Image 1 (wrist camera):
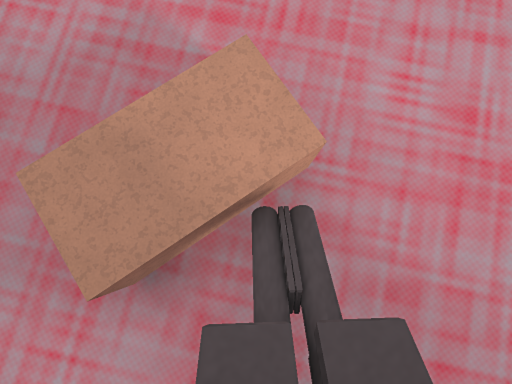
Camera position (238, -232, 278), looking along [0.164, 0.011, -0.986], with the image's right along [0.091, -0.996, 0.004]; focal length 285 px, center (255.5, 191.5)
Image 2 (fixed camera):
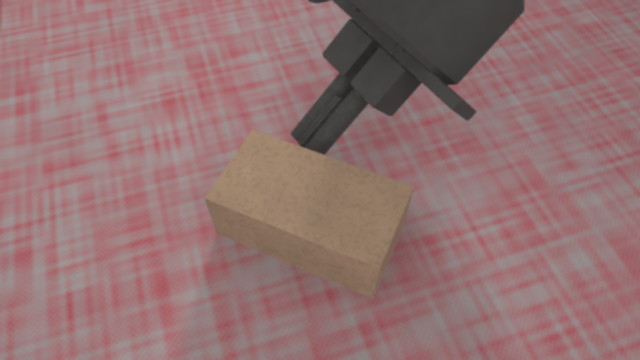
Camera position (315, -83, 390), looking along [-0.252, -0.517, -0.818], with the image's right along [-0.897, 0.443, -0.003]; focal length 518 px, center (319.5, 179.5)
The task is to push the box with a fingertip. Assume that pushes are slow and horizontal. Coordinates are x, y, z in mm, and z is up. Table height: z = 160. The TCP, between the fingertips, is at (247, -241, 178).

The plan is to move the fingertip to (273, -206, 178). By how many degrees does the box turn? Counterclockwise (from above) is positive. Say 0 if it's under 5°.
25

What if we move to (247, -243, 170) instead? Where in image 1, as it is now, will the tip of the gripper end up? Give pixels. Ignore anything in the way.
(286, 219)

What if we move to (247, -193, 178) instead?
(147, 205)

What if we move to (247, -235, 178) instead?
(267, 216)
